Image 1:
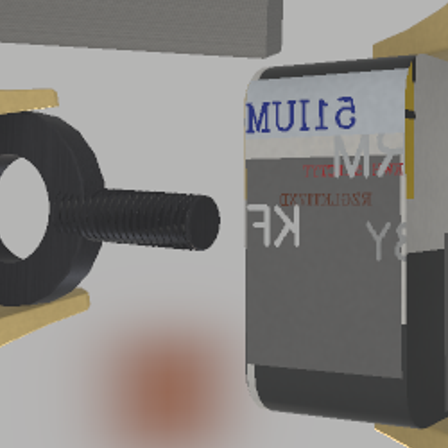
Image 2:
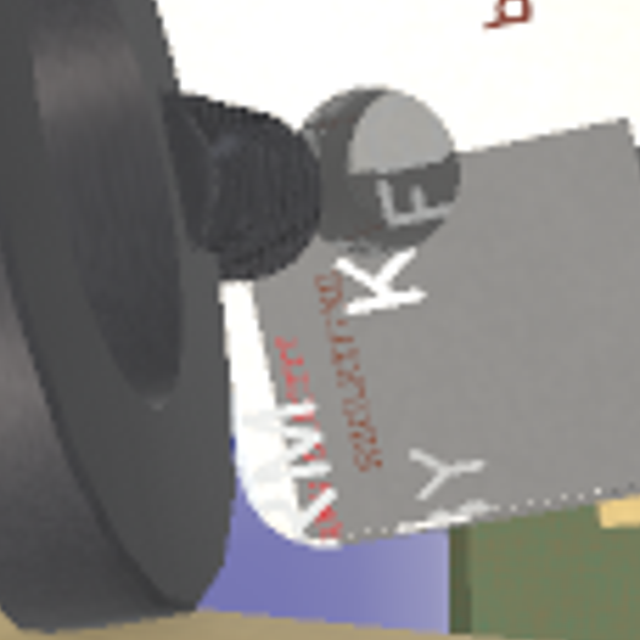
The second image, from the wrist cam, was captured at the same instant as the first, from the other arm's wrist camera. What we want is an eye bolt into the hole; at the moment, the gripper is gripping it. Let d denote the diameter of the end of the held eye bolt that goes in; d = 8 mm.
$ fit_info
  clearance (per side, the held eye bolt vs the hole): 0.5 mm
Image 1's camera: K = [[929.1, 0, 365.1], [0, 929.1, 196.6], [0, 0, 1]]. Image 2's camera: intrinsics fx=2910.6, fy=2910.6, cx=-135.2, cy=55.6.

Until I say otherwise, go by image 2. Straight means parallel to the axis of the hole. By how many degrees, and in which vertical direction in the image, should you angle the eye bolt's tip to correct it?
4° up
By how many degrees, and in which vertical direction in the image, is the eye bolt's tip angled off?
4° down
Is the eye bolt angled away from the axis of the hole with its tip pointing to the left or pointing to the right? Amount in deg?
2° left
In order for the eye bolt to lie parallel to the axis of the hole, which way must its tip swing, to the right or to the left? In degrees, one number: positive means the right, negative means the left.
2
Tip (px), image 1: (205, 223)
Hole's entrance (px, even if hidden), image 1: (347, 228)
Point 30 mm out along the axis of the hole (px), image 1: (160, 225)
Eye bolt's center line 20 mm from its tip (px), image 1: (93, 214)
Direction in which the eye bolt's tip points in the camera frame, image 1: [0.90, 0.06, -0.43]
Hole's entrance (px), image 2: (373, 171)
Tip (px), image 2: (239, 194)
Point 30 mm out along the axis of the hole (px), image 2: (246, 203)
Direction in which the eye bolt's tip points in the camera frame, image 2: [0.31, 0.06, 0.95]
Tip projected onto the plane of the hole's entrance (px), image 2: (339, 171)
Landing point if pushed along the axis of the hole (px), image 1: (354, 224)
